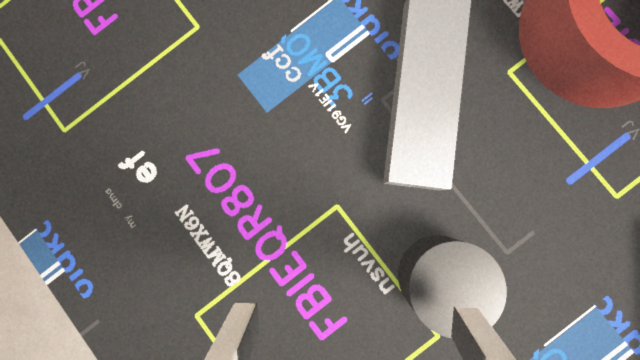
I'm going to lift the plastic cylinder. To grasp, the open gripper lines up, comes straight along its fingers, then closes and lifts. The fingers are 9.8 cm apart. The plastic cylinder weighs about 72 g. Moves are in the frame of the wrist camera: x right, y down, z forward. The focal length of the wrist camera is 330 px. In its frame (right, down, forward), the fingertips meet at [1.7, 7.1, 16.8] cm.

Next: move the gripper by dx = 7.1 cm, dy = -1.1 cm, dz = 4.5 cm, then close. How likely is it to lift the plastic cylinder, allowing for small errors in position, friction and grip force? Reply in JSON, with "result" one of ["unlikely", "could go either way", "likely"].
{"result": "likely"}

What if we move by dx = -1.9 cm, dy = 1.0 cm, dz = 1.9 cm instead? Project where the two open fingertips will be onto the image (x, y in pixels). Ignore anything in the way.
[231, 321] and [404, 325]
